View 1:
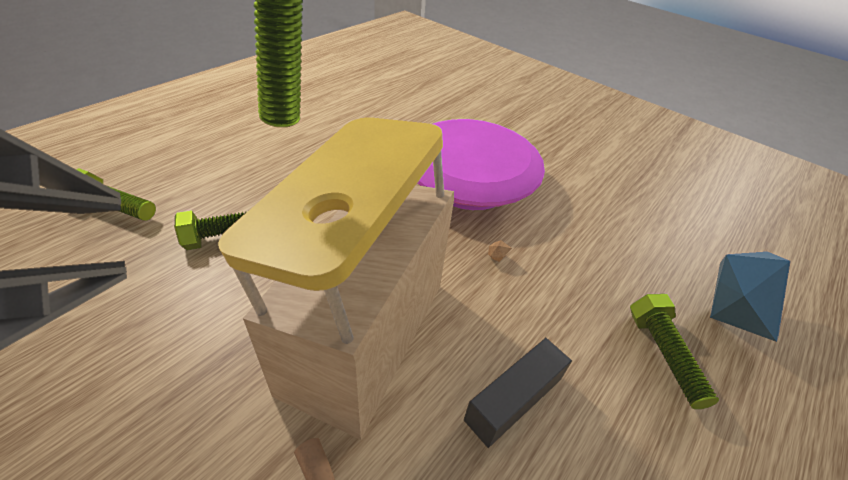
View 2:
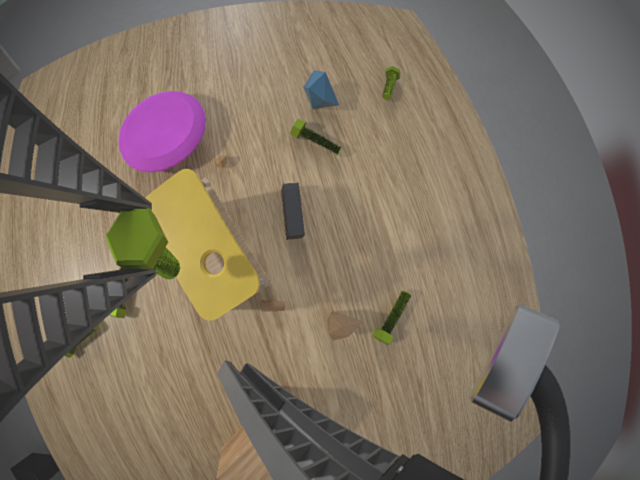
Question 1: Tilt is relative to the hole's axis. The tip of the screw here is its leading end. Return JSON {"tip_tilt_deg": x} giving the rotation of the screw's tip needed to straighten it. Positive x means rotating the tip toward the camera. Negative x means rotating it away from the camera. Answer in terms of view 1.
{"tip_tilt_deg": 9.2}
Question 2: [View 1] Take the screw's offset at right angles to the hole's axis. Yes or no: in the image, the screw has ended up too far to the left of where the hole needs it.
Yes
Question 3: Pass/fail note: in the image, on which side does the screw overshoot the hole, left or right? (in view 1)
Left
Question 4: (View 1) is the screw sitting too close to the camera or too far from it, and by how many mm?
too far from the camera, 18.7 mm
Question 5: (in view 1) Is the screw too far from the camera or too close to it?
Too far from the camera, by 18.7 mm.
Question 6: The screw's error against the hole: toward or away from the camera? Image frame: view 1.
Away
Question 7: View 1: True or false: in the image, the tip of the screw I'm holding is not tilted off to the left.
False
